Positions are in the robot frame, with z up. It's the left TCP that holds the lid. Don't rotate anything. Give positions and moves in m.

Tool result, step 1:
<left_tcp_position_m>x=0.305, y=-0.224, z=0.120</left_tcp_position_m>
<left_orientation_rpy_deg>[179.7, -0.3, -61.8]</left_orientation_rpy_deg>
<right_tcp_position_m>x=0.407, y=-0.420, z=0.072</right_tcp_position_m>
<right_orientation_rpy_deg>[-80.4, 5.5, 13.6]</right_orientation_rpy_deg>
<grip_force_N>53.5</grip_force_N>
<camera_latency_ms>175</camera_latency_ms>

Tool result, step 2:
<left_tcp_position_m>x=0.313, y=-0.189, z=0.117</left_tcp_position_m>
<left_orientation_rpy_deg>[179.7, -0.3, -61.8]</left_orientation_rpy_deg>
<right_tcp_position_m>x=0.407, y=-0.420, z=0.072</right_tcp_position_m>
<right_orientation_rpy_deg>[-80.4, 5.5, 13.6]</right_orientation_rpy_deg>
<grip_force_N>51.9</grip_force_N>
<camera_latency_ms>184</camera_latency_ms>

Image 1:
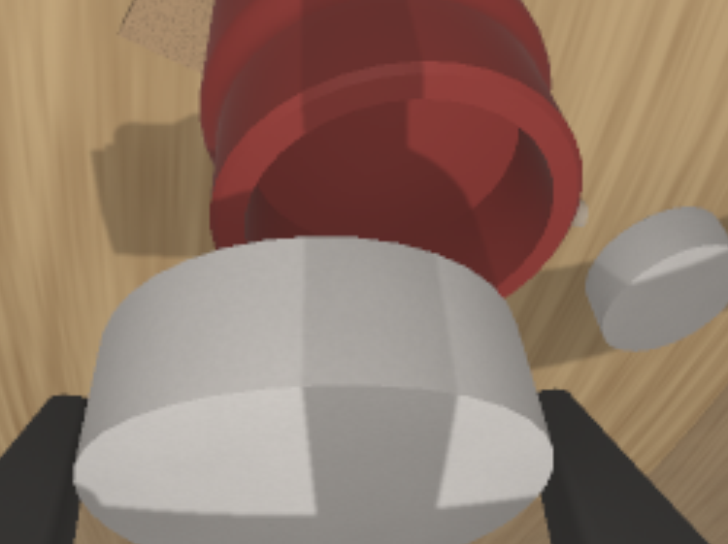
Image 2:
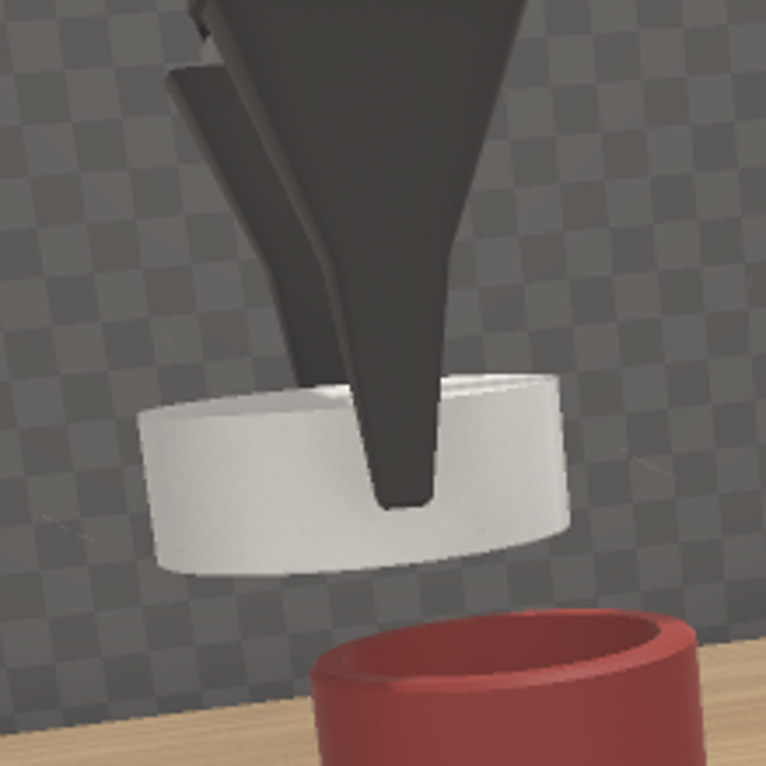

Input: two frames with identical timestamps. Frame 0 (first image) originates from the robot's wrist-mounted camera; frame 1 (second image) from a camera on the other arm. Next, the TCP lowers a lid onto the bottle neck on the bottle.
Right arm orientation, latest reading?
[-80.4, 5.5, 13.6]

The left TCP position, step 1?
x=0.305, y=-0.224, z=0.120
